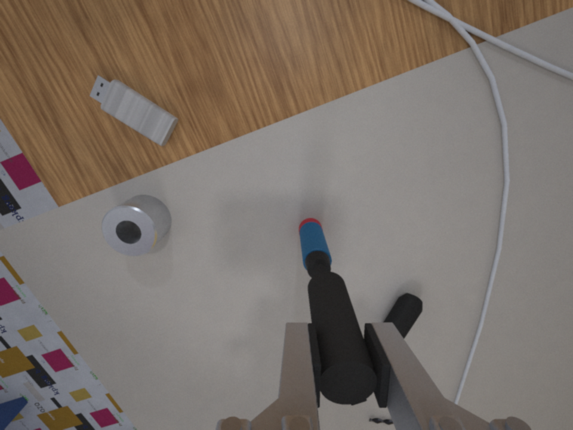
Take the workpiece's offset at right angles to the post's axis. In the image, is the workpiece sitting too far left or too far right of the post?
Right

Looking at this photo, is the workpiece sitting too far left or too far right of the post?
It's sitting too far right.
